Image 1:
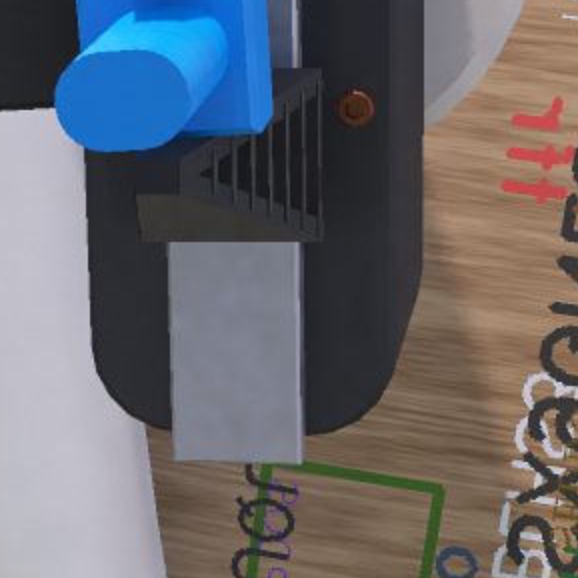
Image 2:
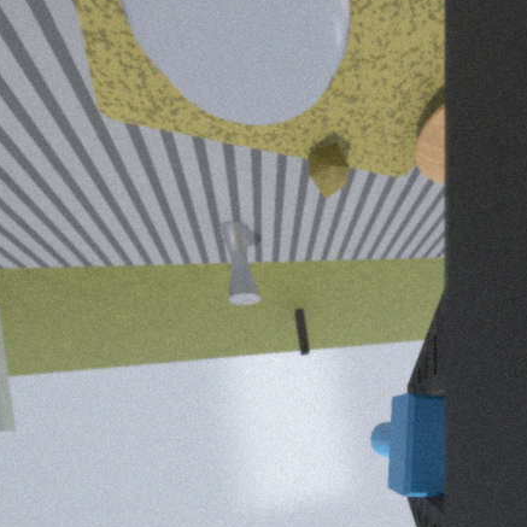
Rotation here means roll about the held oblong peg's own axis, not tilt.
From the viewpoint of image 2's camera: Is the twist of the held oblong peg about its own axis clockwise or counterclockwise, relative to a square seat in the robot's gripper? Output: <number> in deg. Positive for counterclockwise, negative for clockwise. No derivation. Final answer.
-3
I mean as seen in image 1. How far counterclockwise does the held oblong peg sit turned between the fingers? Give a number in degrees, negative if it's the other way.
3
